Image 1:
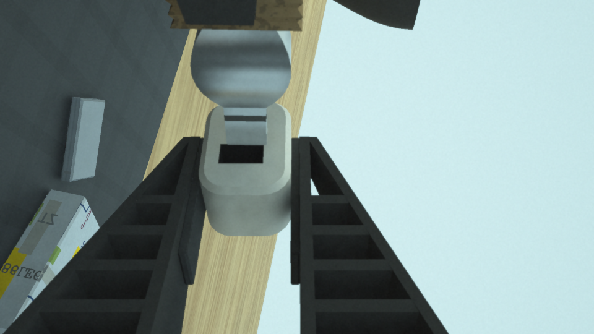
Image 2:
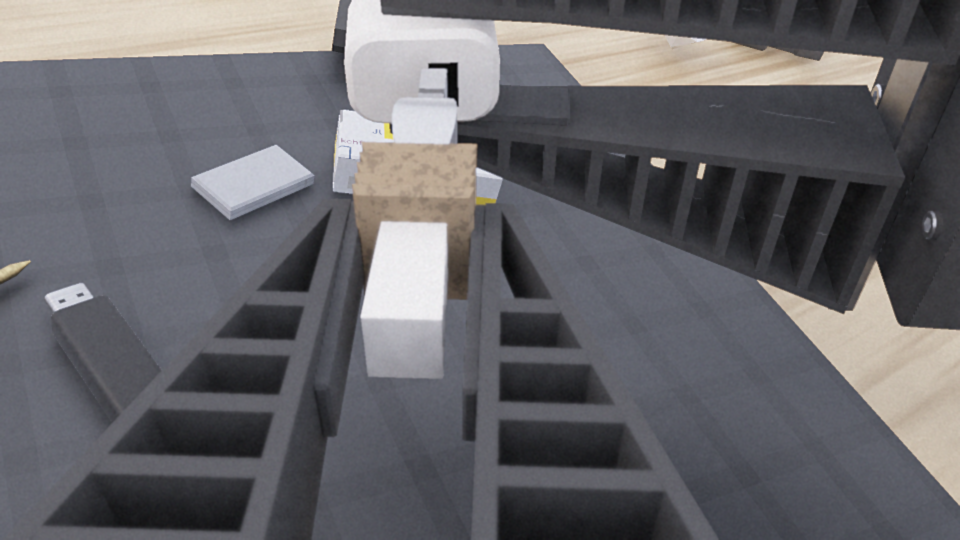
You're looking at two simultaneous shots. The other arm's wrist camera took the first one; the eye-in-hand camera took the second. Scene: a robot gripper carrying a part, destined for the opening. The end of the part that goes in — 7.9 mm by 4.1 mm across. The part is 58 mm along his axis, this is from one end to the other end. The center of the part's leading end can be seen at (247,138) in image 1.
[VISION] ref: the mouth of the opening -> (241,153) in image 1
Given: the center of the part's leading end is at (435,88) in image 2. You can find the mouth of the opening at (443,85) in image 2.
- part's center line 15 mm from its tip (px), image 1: (244,77)
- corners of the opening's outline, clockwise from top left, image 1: (220,144), (264,144), (263,163), (218,163)
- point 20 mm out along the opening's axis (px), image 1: (232,79)
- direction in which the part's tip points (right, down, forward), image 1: [-0.02, 0.70, 0.71]
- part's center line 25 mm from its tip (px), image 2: (423,181)
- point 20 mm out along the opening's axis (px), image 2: (448,157)
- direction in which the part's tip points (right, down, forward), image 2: [0.03, -0.69, 0.72]
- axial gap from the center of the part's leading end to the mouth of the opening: 3.0 mm
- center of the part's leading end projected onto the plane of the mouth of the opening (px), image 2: (434,78)
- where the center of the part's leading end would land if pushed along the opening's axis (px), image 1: (248,148)
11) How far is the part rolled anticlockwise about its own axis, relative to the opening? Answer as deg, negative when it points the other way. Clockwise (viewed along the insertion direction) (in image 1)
0
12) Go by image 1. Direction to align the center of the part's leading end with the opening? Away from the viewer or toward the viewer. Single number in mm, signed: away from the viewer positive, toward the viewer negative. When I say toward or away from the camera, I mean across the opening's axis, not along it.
-1.3
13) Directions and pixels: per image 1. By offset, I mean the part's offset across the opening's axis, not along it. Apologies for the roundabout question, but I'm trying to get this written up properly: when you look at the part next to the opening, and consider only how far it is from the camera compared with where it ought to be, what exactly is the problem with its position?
It's too far from the camera
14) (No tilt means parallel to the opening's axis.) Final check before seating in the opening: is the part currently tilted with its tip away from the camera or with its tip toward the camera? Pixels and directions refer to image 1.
It is tilted with its tip 5° toward the camera.
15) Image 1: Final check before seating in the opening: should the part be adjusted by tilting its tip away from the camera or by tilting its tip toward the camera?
It should be adjusted by tilting its tip 5° away from the camera.
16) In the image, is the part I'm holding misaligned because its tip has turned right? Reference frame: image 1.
No
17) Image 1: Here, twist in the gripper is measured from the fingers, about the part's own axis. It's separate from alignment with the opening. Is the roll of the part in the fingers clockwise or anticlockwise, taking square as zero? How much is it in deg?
0 degrees
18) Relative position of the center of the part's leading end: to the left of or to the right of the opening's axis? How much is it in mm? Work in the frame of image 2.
1.5 mm left
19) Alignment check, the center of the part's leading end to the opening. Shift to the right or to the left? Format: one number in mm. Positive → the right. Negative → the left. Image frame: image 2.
1.5
